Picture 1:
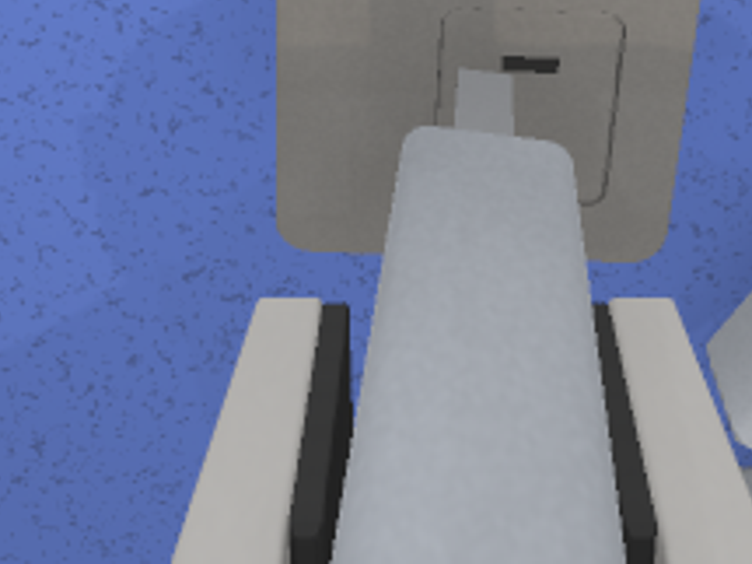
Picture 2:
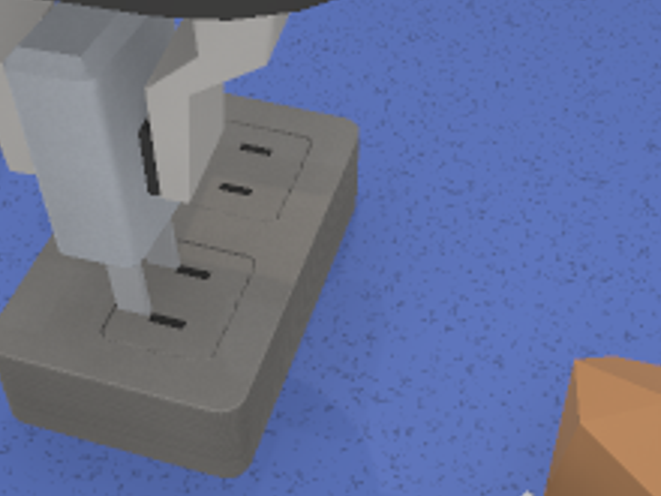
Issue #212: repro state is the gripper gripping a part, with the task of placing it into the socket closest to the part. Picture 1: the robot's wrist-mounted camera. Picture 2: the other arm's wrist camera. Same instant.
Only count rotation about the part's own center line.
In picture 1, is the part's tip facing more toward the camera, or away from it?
Away
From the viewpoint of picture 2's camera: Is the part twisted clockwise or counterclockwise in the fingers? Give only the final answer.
Clockwise
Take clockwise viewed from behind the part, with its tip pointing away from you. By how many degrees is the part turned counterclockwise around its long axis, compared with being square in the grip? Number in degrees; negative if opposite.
-5
